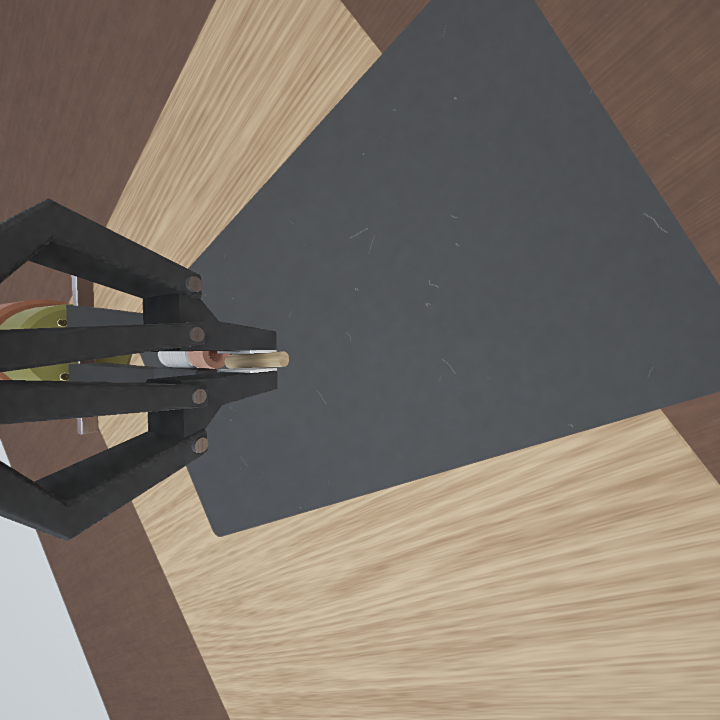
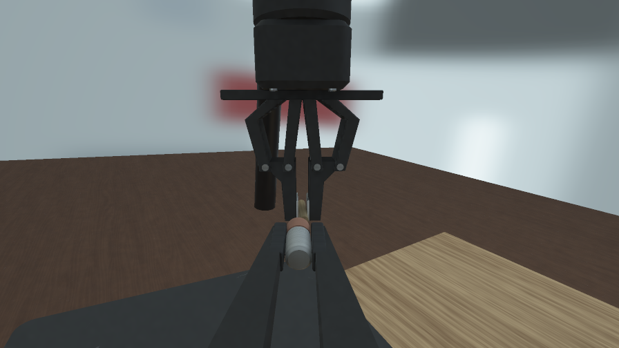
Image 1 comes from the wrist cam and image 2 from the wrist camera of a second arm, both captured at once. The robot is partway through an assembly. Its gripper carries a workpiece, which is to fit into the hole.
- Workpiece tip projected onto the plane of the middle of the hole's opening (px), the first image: [216, 361]
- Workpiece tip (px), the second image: [303, 220]
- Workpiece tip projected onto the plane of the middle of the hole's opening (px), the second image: [304, 227]
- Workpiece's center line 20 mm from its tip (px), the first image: [263, 360]
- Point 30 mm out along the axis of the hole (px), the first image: [264, 352]
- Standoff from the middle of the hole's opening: 9.5 mm
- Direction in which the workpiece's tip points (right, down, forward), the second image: [0.07, 0.27, -0.96]
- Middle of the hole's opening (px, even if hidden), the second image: [298, 227]
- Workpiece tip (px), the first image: [230, 361]
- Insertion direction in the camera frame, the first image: [-0.90, 0.00, 0.45]
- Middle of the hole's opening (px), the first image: [216, 353]
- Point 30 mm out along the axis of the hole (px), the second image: [297, 209]
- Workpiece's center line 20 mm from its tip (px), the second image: [302, 209]
